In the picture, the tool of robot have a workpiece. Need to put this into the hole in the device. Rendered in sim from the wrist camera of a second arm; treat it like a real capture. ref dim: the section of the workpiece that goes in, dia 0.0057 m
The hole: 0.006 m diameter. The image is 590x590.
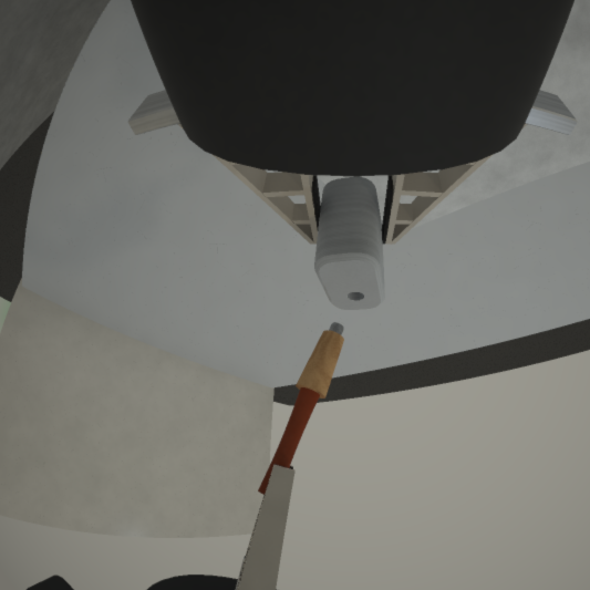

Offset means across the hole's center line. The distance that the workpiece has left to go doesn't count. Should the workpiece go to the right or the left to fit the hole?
It should go to the right.
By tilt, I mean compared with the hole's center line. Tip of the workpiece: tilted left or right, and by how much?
Right by 18°
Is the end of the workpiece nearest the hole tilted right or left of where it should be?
right
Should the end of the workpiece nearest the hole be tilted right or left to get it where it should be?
left
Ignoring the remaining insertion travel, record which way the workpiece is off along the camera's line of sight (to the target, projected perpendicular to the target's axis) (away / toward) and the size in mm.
Away, 22 mm
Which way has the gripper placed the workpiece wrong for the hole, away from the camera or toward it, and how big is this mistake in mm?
Away from the camera, 22 mm.
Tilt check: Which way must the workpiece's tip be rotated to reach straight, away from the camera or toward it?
The tip must be rotated 2° toward the camera.
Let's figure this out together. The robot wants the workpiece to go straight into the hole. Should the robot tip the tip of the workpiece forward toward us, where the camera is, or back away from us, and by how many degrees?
Forward toward us, 2 degrees.
